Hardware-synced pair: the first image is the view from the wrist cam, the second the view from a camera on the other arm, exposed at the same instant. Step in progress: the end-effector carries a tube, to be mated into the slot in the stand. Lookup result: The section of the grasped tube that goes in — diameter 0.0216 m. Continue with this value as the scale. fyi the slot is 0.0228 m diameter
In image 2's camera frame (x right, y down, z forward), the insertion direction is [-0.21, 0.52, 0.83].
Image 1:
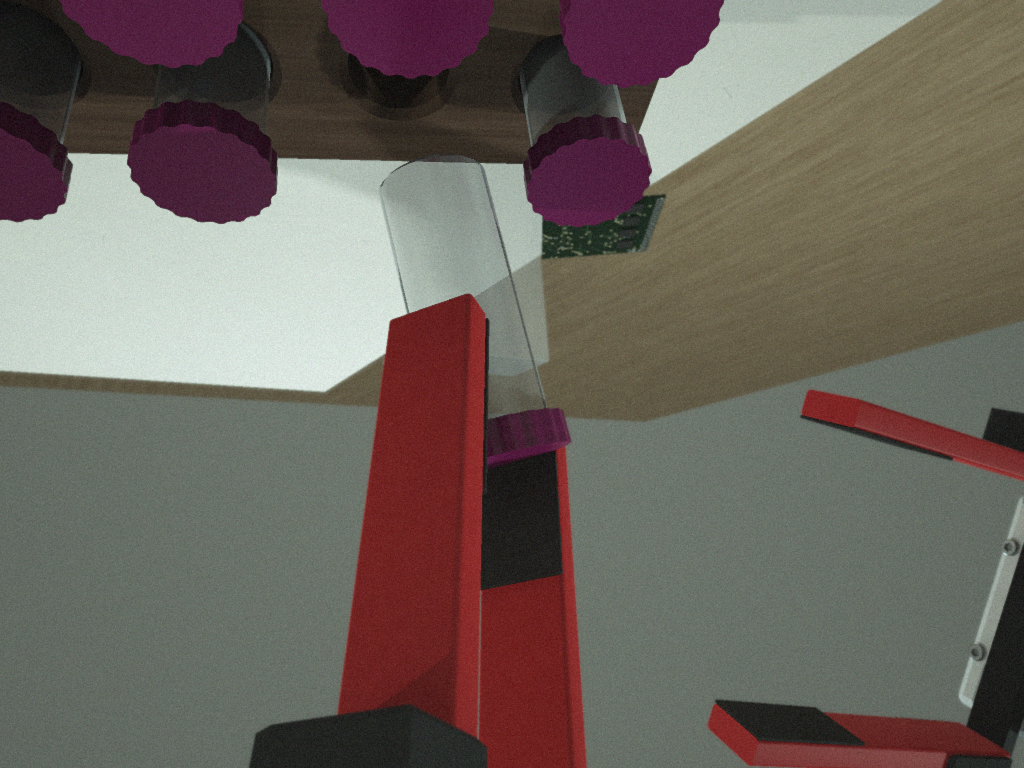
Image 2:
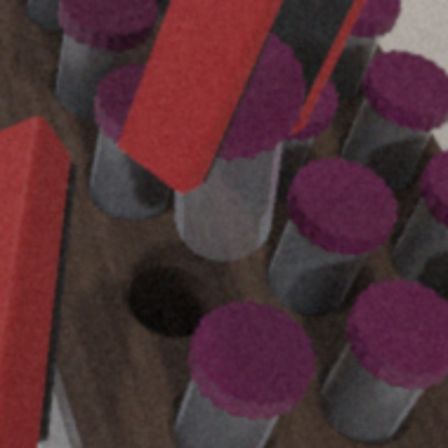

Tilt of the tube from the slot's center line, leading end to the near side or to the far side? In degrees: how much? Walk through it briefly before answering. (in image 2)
If it were straight, the tube would be seen about 43° from end-on
It's seen about 27° from end-on
Its rear end leans 43 - 27 = 16° to the near side, so its leading end points to the far side
Answer: far side, 16°
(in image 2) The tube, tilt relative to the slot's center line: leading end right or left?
right
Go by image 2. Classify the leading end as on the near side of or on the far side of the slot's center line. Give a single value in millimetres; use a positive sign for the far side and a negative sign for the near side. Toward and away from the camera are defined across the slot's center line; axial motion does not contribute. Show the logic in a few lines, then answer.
Image 2: leading end at (223, 220), slot at (173, 296)
Image 1: leading end at (431, 180), slot at (399, 74)
Let g be the gap along the axis, d the offset away from image 2's camera, and s the offset to the right in image 2
s ≈ 5.8 mm
In image 2 it looks 20.2 mm out along the axis: 0.62 g + 0.78 d - 0.01 s = 20.2
In image 1 it looks 19.4 mm out along the axis: 0.63 g - 0.45 d - 0.63 s = 19.4
Solving: g = 35.2 mm, d = -2.0 mm
Answer: -2.0
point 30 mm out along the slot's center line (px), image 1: (405, 174)
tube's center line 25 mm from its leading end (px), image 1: (460, 297)
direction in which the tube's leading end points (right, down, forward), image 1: [-0.24, -0.95, 0.18]
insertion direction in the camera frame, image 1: [-0.11, -0.88, 0.46]
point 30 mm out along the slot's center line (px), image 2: (196, 220)
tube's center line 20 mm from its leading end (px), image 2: (226, 178)
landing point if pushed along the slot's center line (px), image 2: (193, 309)
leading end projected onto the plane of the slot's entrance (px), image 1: (422, 60)
